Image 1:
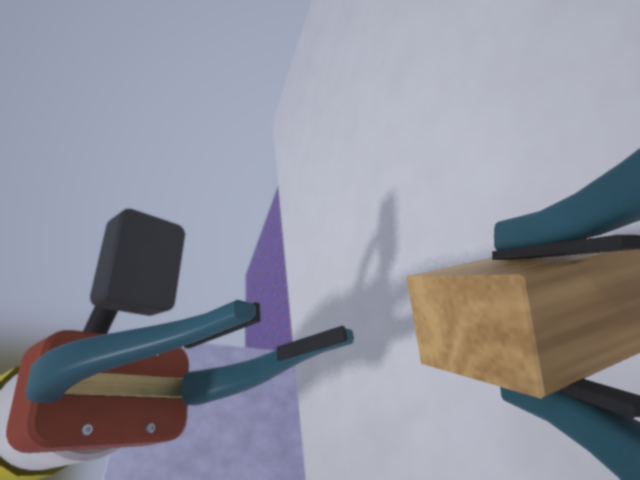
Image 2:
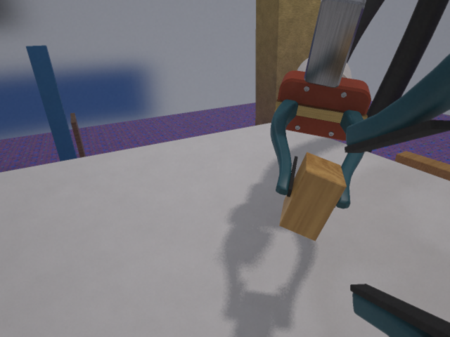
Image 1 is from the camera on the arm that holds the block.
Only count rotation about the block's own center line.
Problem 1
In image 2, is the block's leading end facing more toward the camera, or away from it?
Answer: toward

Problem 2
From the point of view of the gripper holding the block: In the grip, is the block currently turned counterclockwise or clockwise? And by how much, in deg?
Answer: counterclockwise, 10.5 degrees

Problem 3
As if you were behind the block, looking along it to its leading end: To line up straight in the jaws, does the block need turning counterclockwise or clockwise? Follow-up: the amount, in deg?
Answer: clockwise, 10.5 degrees
